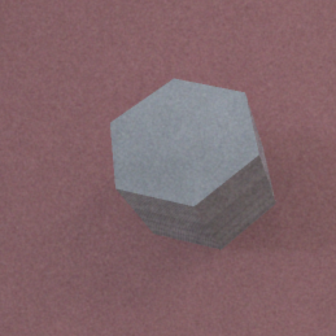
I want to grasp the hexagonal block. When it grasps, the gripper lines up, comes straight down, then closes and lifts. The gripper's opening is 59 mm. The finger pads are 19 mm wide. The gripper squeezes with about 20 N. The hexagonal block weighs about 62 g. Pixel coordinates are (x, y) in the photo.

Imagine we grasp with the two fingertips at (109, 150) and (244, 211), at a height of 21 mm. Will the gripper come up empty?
No.
